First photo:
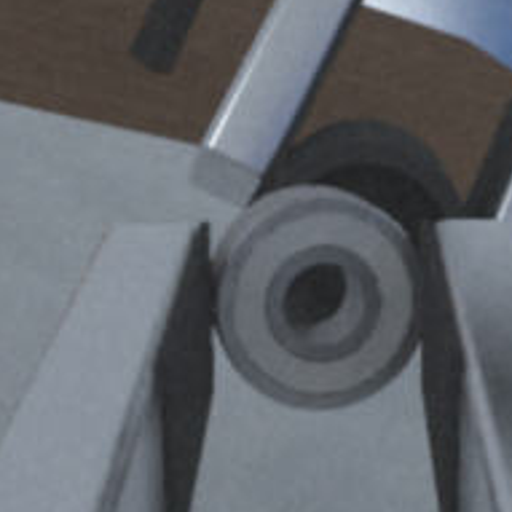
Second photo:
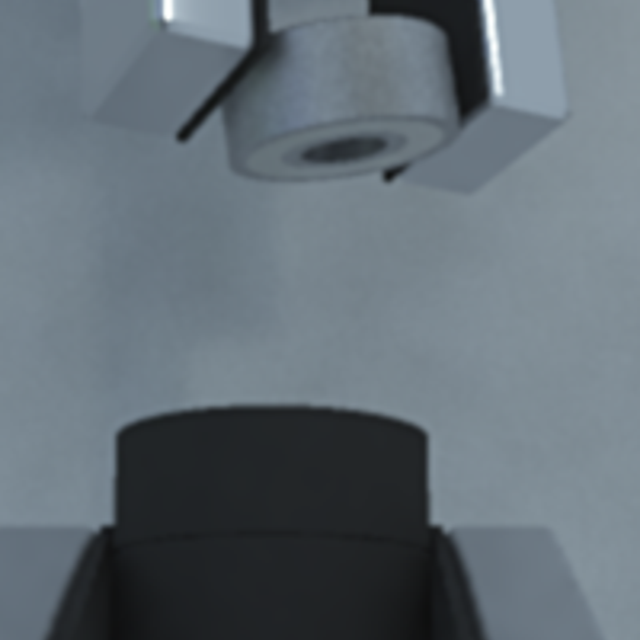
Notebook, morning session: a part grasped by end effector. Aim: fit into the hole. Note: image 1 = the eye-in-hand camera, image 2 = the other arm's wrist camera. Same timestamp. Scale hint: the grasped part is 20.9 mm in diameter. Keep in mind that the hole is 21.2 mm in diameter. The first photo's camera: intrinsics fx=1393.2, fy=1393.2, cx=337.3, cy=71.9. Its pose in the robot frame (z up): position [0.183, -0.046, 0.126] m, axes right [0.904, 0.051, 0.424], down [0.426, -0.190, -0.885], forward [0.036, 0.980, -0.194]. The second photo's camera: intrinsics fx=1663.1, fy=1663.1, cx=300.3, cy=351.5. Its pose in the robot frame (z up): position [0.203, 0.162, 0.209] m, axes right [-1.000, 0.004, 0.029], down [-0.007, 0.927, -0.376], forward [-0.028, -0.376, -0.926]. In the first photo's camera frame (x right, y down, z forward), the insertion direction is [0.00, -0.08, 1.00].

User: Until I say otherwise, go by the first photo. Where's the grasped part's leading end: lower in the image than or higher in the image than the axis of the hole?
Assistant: higher

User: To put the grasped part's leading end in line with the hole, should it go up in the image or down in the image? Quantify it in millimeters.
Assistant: down, 1.7 mm

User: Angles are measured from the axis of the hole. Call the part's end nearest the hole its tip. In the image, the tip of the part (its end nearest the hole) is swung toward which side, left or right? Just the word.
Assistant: left

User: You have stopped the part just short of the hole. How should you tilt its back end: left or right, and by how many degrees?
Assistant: Left, 10°

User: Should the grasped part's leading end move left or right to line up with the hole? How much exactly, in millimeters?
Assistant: right, 6.3 mm

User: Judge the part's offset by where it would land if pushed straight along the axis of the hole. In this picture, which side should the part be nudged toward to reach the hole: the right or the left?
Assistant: It should be nudged toward the right.

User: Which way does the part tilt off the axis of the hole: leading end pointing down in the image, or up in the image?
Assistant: down

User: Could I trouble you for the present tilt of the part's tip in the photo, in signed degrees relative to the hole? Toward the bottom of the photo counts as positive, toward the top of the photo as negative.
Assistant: +3°
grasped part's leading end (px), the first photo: (308, 287)
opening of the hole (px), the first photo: (364, 249)
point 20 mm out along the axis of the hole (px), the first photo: (368, 287)
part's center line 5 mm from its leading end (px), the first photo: (317, 296)
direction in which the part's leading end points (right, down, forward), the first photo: [-0.18, -0.03, 0.98]
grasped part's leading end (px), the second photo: (344, 150)
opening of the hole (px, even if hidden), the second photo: (272, 440)
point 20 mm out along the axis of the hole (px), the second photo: (273, 216)
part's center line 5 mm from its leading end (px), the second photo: (336, 96)
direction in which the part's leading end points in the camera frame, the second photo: [0.14, 0.98, -0.13]
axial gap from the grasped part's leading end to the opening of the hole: 26.8 mm
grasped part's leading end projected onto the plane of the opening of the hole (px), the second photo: (346, 443)
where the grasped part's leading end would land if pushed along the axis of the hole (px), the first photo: (313, 235)
